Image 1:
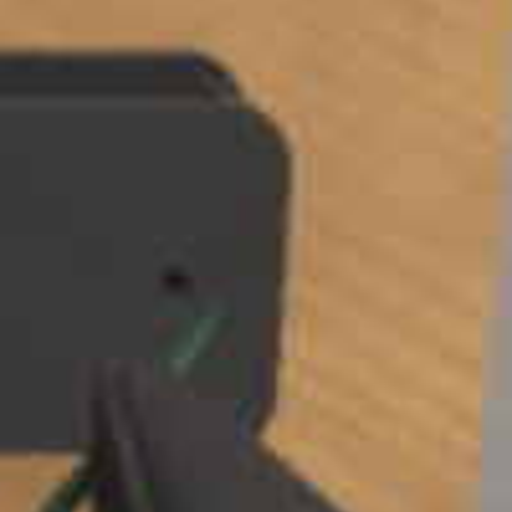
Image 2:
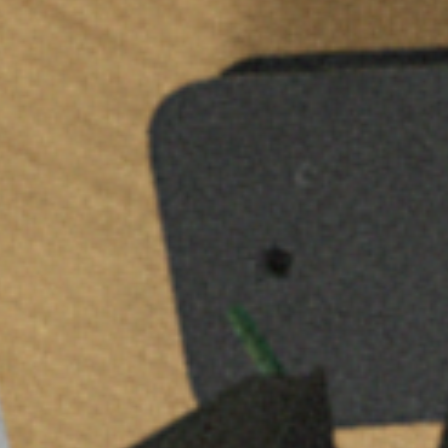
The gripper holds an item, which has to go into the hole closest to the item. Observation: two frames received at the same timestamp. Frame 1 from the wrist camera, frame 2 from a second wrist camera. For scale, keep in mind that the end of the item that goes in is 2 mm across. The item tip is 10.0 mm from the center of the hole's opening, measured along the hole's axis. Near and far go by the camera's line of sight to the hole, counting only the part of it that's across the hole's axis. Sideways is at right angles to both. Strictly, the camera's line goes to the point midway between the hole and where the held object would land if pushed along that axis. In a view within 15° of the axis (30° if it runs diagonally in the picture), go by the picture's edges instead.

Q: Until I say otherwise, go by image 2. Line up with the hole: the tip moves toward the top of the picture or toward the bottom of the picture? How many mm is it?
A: Up, 2.2 mm
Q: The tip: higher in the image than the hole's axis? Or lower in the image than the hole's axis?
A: Lower
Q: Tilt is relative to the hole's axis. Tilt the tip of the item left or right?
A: Right
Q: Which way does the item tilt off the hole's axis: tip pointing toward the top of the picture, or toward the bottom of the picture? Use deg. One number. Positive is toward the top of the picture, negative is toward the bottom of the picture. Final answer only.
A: 3
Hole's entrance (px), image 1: (175, 287)
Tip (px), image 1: (220, 302)
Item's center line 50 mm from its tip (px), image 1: (78, 485)
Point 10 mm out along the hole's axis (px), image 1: (190, 321)
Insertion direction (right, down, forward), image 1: [0.00, -0.25, 0.97]
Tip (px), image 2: (231, 305)
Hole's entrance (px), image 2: (277, 261)
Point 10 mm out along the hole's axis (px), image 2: (257, 284)
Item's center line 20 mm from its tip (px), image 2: (270, 366)
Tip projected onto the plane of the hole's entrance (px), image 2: (252, 281)
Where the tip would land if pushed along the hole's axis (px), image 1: (204, 269)
